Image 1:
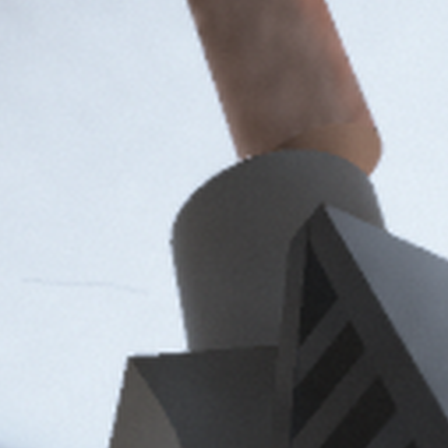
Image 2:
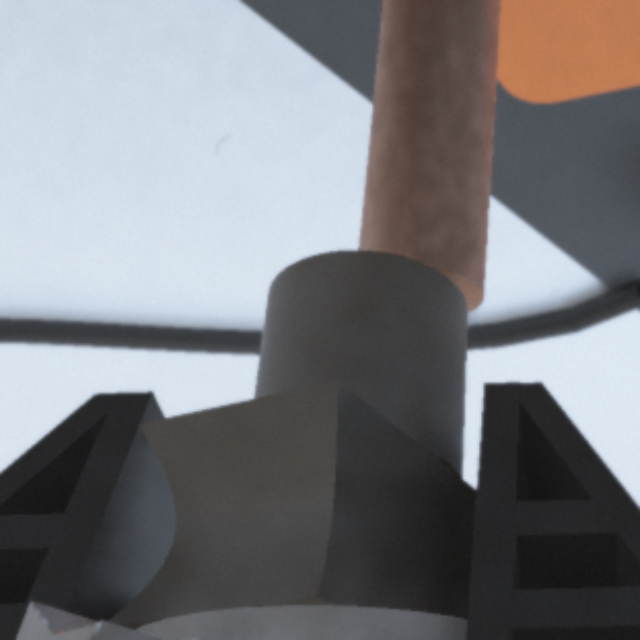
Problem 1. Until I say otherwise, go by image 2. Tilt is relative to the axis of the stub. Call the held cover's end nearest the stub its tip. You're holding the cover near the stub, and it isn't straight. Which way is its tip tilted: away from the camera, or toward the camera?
away
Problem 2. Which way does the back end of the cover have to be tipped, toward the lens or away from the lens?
Away from the lens
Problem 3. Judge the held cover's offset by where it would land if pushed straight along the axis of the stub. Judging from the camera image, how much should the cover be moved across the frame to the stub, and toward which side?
3.7 mm toward the right
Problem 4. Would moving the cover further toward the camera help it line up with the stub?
No
